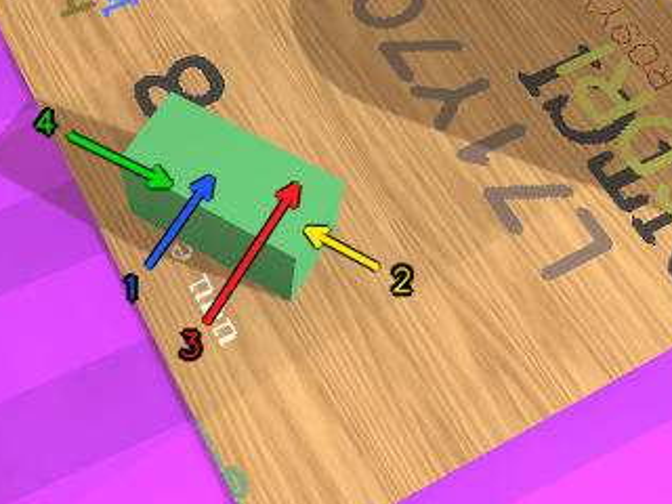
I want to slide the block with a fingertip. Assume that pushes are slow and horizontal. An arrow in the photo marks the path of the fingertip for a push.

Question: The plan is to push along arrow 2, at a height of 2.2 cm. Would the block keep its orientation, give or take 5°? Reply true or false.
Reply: true
